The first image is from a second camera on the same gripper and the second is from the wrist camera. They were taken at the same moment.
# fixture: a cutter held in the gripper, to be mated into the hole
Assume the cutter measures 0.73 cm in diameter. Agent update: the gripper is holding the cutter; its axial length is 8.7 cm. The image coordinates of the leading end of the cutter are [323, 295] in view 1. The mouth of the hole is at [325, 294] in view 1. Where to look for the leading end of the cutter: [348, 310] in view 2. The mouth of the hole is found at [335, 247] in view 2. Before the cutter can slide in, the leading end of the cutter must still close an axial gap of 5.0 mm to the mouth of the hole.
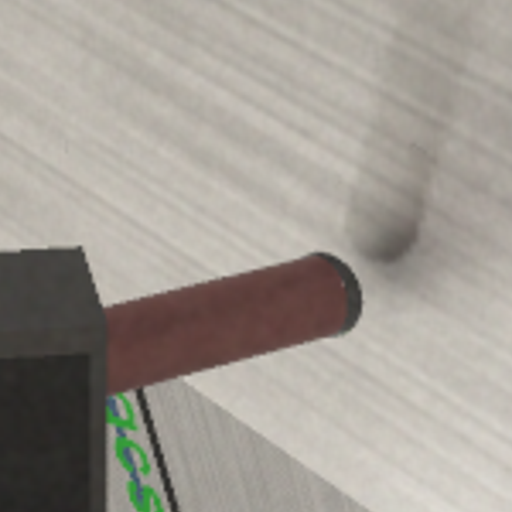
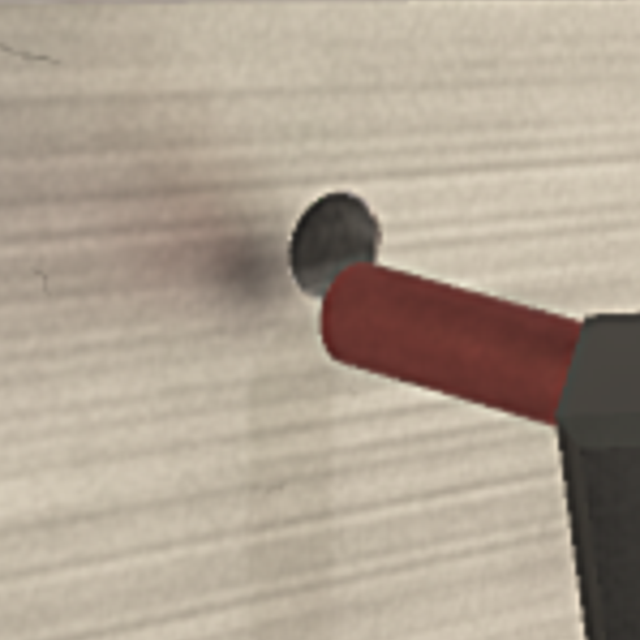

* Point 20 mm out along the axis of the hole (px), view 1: [179, 358]
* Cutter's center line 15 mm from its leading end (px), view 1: [191, 329]
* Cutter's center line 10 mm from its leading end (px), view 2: [463, 343]
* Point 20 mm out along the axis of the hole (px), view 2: [530, 318]
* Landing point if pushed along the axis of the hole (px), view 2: [302, 293]
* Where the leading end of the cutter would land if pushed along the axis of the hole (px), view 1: [358, 280]
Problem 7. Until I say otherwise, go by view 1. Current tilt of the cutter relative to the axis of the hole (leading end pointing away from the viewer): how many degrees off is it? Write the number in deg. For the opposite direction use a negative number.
-7
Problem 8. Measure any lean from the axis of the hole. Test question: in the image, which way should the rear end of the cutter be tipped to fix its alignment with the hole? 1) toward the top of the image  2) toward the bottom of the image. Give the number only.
2
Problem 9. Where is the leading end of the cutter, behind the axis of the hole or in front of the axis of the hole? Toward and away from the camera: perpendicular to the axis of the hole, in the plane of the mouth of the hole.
In front
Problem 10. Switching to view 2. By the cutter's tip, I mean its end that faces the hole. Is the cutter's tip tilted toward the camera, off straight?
Yes.
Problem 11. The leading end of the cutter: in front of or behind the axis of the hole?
In front
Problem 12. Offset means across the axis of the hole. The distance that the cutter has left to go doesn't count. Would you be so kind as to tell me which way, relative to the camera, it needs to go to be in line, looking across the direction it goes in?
Away from the camera
